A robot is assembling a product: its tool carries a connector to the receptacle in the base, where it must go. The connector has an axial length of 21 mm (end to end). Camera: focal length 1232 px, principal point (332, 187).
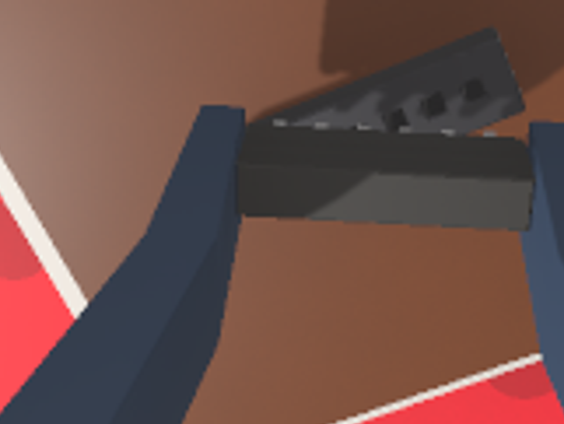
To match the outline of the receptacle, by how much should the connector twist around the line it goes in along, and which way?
Anticlockwise, 26°.

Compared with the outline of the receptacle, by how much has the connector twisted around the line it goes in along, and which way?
Clockwise, 26°.

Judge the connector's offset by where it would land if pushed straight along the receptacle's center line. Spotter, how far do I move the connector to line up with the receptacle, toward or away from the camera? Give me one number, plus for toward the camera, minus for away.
-1 mm

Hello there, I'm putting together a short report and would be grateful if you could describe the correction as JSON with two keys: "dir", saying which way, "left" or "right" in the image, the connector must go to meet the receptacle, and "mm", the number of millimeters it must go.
{"dir": "left", "mm": 1}

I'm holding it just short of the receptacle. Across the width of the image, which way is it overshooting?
To the right.

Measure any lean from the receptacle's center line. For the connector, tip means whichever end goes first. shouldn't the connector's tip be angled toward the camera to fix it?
yes

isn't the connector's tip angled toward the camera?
no
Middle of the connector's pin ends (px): (383, 132)
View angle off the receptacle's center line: 22 degrees
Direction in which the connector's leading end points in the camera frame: [0.04, -0.38, 0.92]
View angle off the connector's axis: 20 degrees
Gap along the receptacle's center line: 3 mm
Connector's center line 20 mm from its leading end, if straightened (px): (385, 203)
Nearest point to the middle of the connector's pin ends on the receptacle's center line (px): (377, 139)
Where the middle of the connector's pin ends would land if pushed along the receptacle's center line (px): (383, 122)
